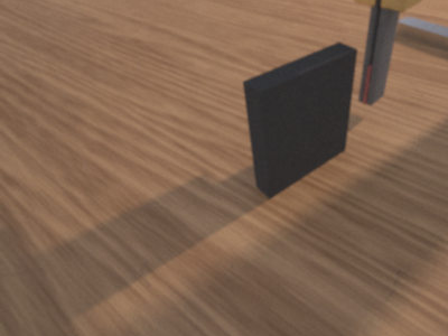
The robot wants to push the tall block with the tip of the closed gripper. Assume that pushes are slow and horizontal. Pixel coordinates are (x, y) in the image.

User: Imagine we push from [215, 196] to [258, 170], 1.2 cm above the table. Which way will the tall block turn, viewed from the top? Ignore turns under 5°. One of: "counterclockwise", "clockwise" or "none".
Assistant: none
